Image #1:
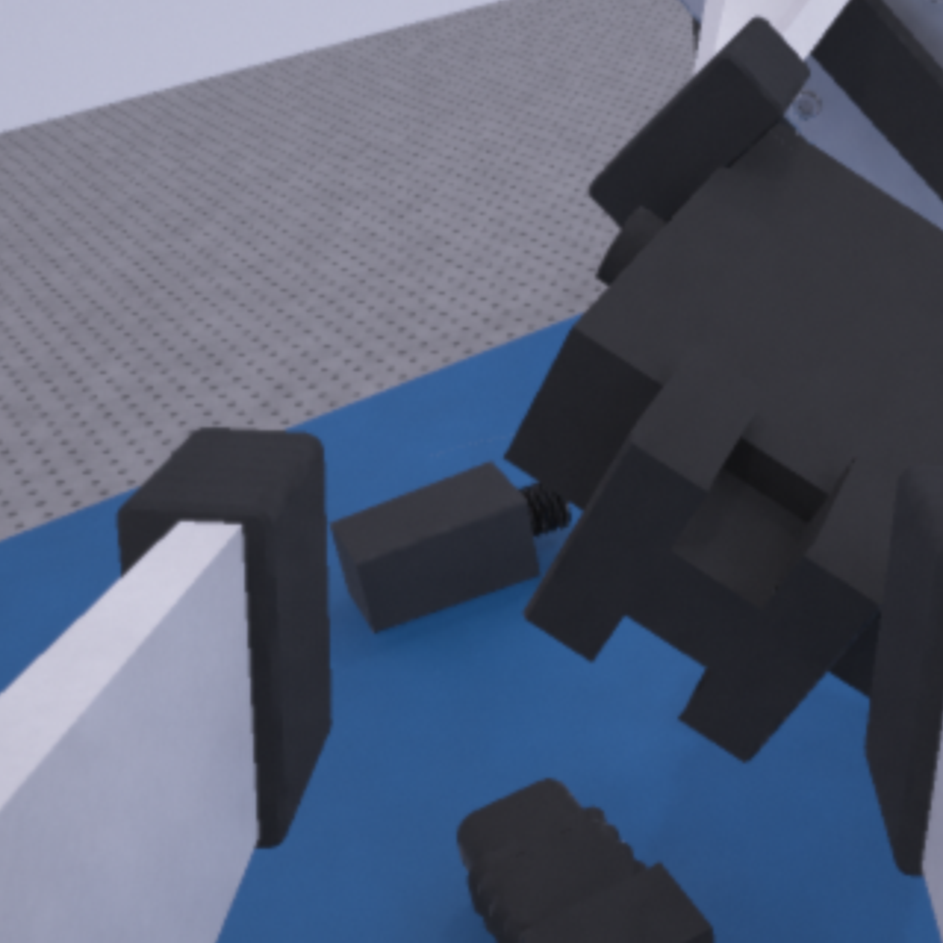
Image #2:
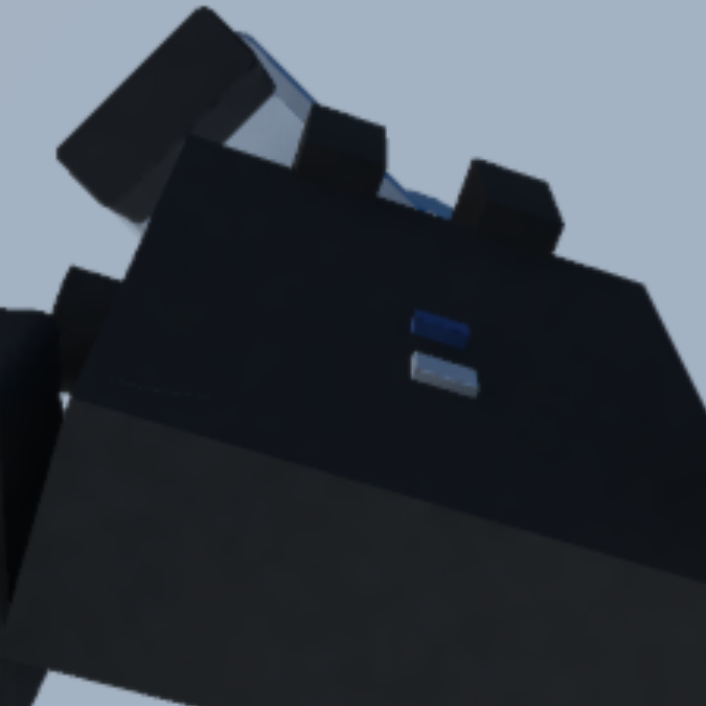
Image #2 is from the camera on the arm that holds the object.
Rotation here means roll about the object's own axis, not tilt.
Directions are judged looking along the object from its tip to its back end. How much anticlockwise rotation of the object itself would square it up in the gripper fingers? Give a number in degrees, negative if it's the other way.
-16.5
